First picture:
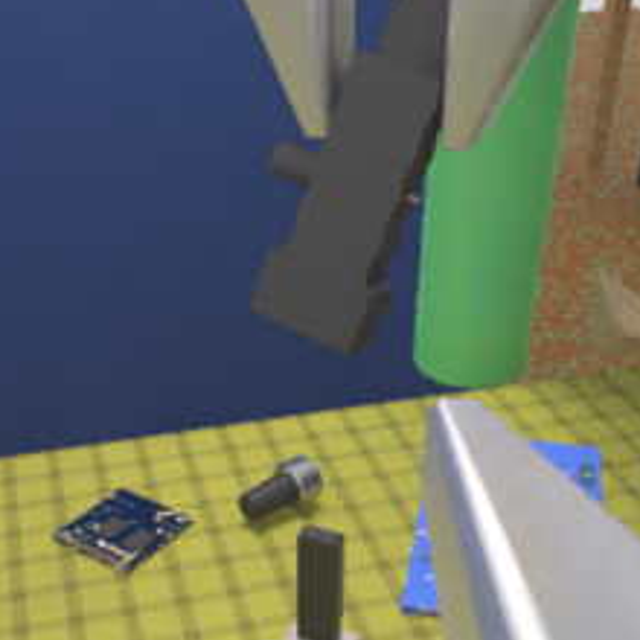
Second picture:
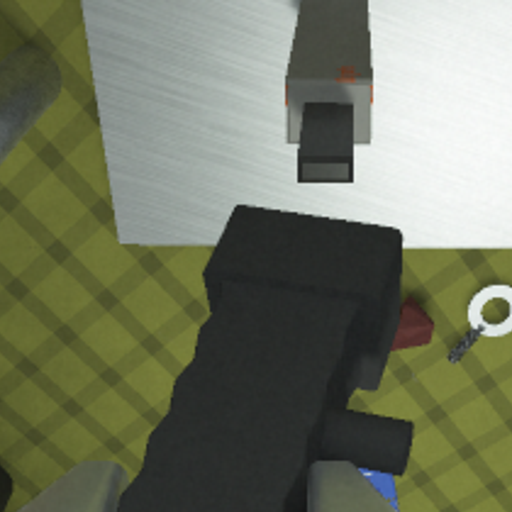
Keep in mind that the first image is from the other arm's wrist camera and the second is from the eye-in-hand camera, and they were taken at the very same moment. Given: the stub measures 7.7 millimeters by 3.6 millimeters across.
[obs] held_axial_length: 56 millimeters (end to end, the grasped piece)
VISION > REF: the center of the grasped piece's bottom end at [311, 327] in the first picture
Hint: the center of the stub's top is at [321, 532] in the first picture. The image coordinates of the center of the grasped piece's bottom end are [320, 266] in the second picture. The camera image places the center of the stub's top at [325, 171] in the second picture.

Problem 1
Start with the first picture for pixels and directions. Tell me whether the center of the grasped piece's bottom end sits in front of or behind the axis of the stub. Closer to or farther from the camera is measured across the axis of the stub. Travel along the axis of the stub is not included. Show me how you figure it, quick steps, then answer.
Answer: The first picture: leading end at [311, 327], stub at [321, 532]
The second picture: leading end at [320, 266], stub at [325, 171]
Let g be the gap along the axis, d the offset away from the first picture's camera, and s the offset to the right in the first picture
s ≈ -2.0 mm
In the first picture it looks 30.2 mm out along the axis: 0.8 g + 0.6 d = 30.2
In the second picture it looks 8.7 mm out along the axis: 0.32 g + 0.86 d + 0.4 s = 8.7
Solving: g = 40.9 mm, d = -4.2 mm
Answer: in front

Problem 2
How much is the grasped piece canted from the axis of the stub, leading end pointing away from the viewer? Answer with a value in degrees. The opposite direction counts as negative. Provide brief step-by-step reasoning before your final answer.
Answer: If it were straight, the grasped piece would be seen about 65° from end-on
It's seen about 77° from end-on
Its back end leans 77 - 65 = 12° away from the viewer, so its leading end points toward the viewer
Answer: -12

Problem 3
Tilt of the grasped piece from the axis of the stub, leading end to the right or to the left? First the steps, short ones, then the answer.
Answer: Leading end at [311, 327]
30 mm back along its center line: [389, 122]
If it were straight, that would be at [313, 115]
The difference has a component of 77.0 px to the right
At about 7.56 px/mm, that's 77.0 / 7.56 = 10.2 mm
Its back end leans asin(10.2 / 30) = 20° that way, so its leading end points to the left
Answer: left

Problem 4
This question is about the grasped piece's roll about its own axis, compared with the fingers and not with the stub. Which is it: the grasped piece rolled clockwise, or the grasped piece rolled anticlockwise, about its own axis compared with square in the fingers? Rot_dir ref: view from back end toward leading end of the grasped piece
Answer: anticlockwise
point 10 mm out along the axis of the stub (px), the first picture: [322, 485]
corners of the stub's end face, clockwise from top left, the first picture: [307, 524], [340, 532], [335, 539], [302, 531]
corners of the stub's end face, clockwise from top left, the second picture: [302, 163], [348, 163], [348, 179], [302, 179]
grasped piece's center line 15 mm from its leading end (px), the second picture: [276, 377]
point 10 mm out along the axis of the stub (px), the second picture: [323, 198]
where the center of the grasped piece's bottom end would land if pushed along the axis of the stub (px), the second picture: [328, 135]
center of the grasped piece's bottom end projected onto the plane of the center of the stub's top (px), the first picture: [309, 546]

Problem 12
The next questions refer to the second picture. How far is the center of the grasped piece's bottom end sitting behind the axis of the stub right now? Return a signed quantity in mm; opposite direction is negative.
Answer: -4.7
